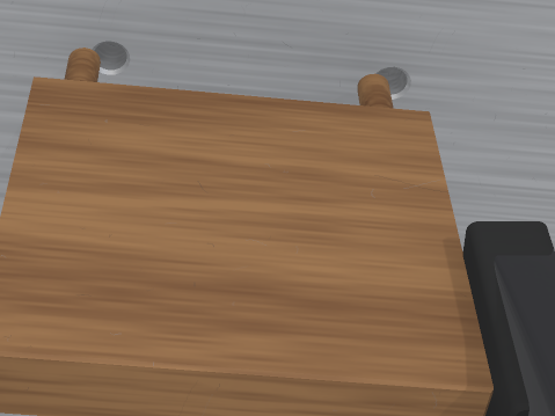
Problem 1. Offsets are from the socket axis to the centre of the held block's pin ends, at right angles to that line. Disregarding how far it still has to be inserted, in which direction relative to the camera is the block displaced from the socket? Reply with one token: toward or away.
toward
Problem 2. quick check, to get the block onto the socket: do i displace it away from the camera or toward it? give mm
away from the camera, 2.3 mm
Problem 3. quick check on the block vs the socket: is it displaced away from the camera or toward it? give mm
toward the camera, 2.3 mm
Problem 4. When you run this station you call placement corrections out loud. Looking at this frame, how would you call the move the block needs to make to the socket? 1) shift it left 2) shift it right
2
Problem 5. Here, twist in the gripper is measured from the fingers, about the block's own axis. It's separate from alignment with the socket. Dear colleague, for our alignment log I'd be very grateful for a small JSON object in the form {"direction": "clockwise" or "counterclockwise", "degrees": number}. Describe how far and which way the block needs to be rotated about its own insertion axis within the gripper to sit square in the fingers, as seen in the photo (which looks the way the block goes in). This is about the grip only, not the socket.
{"direction": "counterclockwise", "degrees": 6}
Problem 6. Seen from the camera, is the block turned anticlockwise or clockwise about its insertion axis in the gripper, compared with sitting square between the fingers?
Clockwise
